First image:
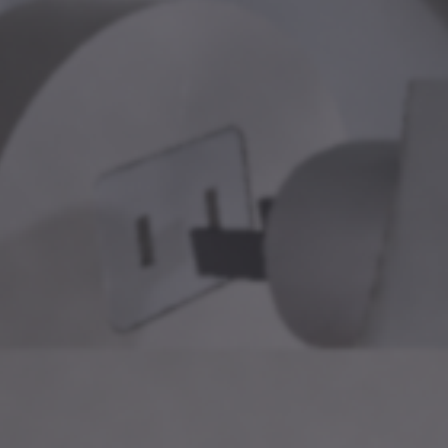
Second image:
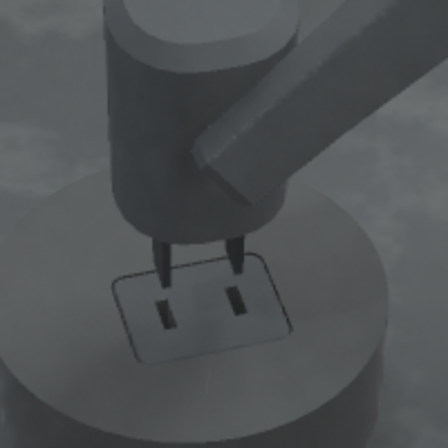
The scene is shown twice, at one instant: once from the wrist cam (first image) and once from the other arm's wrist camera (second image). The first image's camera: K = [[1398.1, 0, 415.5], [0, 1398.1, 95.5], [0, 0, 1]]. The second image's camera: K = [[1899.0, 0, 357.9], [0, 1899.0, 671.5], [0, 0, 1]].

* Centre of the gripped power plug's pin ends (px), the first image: (229, 235)
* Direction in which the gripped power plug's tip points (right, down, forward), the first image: [-0.77, 0.02, 0.63]
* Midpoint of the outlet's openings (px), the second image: (201, 307)
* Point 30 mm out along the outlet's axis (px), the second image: (196, 173)
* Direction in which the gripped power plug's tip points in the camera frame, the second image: [-0.08, 0.47, 0.88]
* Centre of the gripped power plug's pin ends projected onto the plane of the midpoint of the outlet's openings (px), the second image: (199, 308)
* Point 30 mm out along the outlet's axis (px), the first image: (345, 263)
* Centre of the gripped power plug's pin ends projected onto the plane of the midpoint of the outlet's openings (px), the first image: (181, 224)
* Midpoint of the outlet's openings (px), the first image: (179, 226)

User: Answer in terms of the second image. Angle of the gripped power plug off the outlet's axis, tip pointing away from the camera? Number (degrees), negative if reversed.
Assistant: 6.8
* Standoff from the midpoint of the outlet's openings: 9.4 mm

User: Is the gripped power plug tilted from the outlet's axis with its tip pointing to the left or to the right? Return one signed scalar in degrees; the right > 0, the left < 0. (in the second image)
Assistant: -1.8

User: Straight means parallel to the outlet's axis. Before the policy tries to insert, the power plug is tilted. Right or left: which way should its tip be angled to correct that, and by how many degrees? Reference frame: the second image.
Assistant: Right, 1.8 degrees
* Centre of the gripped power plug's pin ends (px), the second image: (198, 268)
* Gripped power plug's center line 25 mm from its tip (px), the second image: (199, 166)

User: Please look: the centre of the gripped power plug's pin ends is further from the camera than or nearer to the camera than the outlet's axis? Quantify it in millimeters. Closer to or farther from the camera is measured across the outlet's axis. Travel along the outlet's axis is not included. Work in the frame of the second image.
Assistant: 0.2 mm nearer
